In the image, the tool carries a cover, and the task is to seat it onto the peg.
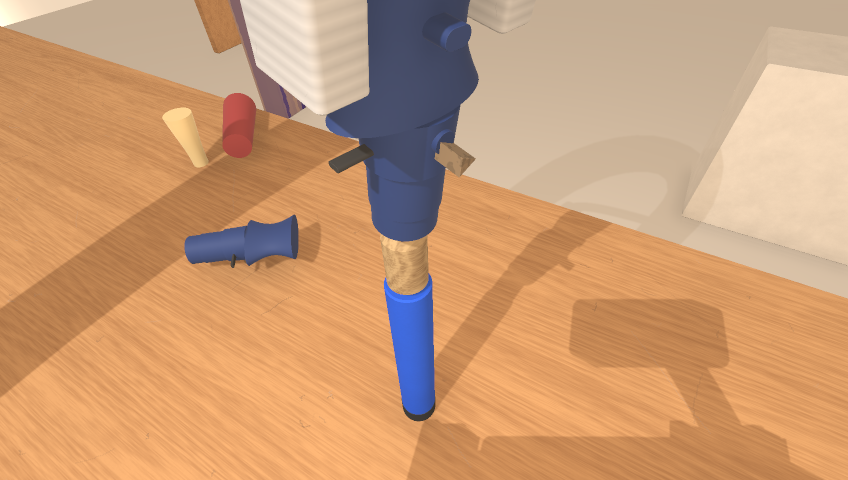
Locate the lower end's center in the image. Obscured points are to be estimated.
(404, 216)

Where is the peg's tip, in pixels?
(403, 229)

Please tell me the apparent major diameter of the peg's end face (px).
34

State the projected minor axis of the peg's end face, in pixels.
24

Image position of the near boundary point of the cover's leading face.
(406, 242)

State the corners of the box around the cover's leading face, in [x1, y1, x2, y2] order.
[371, 192, 437, 242]

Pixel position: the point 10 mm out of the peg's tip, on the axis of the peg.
(400, 202)

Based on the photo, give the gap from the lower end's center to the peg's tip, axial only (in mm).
6.7

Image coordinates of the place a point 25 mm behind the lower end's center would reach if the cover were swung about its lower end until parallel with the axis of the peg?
(397, 135)

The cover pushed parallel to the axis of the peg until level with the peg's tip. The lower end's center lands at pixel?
(406, 233)

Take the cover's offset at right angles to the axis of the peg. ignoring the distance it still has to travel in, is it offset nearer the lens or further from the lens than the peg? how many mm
nearer the lens, 1.8 mm

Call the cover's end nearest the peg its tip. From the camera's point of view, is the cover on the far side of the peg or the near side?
The near side

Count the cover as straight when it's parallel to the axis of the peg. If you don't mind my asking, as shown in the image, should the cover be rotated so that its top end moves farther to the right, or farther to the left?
Its top end should move 4.1° farther to the left.

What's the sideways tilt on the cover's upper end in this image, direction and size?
Right, 4.1°

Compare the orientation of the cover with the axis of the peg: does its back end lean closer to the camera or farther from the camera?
Closer

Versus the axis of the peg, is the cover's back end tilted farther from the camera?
No

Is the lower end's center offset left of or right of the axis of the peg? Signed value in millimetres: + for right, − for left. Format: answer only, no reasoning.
0.7

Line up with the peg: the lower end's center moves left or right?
Left
